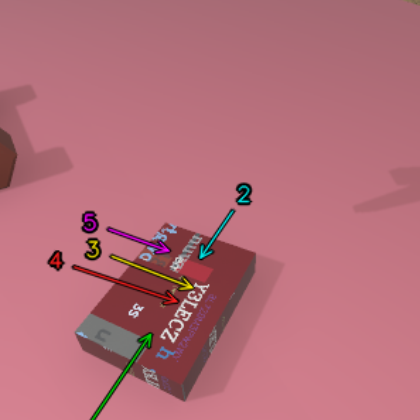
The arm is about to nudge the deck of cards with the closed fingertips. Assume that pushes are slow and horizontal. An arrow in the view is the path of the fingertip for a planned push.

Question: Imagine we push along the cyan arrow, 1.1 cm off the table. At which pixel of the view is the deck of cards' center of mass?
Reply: [173, 299]

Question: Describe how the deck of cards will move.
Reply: It slides along with almost no turn.
